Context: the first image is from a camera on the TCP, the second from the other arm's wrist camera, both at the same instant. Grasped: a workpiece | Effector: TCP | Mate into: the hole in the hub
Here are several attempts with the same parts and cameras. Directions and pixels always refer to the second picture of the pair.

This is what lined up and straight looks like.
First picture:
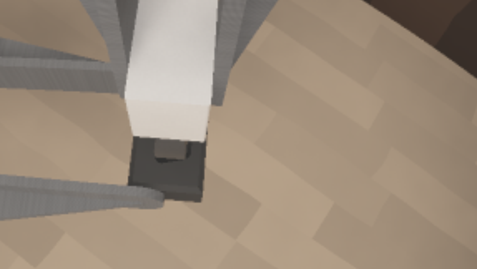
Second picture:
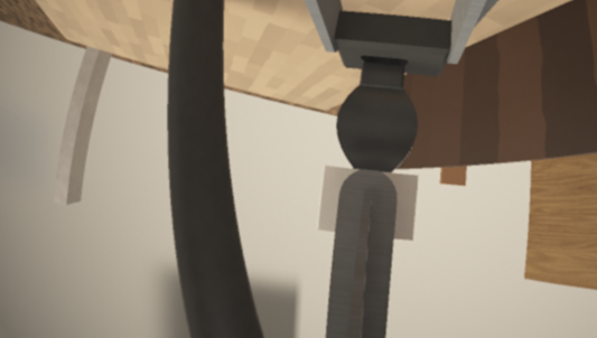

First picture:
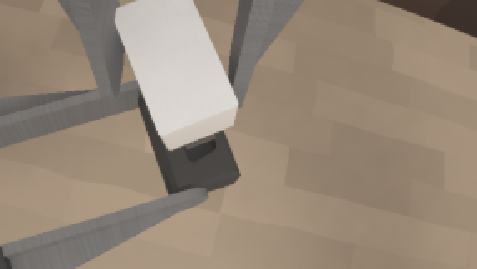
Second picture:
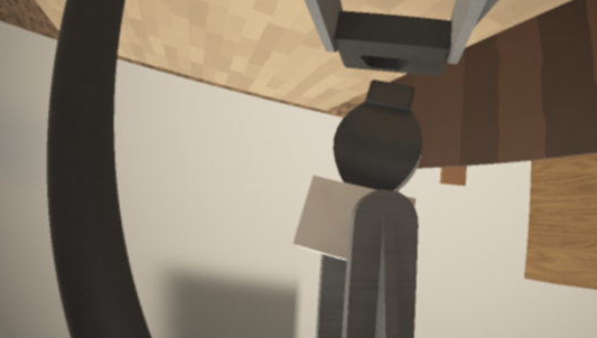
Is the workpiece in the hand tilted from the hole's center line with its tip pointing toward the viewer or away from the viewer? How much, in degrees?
Away, 12.6°
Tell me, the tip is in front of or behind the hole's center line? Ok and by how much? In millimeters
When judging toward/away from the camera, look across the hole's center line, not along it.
In front, 5 mm
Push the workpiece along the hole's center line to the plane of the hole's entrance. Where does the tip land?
x=396, y=60
